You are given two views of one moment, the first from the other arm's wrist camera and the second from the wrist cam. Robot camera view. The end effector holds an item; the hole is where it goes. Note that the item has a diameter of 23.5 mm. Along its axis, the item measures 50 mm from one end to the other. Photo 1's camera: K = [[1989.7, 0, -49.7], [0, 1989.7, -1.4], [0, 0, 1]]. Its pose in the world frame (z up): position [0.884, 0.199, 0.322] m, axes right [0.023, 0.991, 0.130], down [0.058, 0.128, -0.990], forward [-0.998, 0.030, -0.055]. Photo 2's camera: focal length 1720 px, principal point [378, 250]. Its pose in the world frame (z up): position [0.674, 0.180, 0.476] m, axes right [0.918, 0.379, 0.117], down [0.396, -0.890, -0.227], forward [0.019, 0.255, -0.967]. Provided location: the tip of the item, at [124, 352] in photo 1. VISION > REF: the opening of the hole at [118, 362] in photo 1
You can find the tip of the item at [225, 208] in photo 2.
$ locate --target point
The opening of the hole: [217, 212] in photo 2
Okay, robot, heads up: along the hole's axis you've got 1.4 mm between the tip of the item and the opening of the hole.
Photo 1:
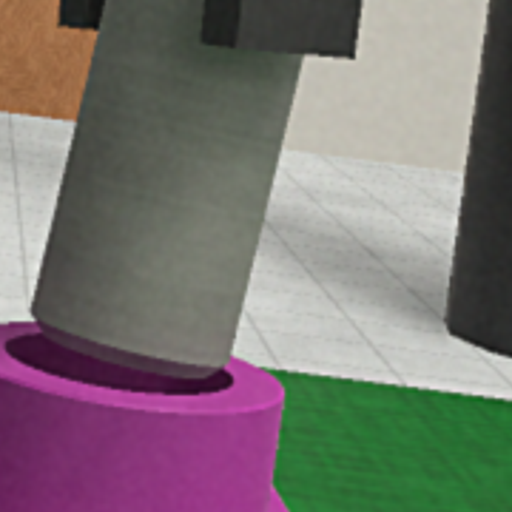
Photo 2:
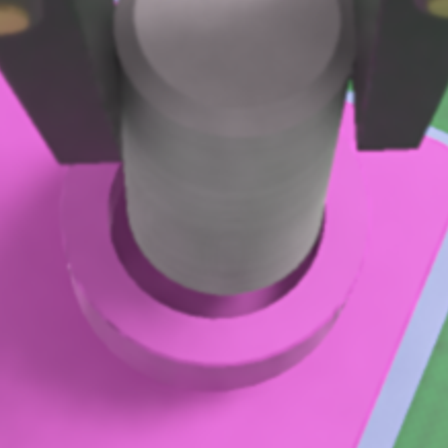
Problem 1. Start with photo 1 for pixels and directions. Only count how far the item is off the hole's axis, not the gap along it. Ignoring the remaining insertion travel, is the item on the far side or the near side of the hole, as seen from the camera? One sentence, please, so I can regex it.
It is on the near side.

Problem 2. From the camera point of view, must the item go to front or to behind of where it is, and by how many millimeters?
To behind, 1 mm

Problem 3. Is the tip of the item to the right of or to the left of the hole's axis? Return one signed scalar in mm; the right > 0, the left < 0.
1

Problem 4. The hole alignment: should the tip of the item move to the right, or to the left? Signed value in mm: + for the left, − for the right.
1

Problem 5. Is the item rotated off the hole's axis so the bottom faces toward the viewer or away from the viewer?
Toward

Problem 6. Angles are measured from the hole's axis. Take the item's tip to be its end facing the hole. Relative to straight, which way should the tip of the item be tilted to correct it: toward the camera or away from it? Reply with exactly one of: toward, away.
away
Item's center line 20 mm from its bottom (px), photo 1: [166, 183]
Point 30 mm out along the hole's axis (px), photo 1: [153, 105]
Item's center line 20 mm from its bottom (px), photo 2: [229, 142]
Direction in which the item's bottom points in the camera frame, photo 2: [-0.11, 0.35, 0.93]
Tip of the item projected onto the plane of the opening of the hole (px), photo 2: [224, 211]
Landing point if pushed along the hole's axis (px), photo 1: [123, 364]

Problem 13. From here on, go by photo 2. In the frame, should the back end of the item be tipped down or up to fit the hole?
down

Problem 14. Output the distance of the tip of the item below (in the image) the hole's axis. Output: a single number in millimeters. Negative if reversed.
0
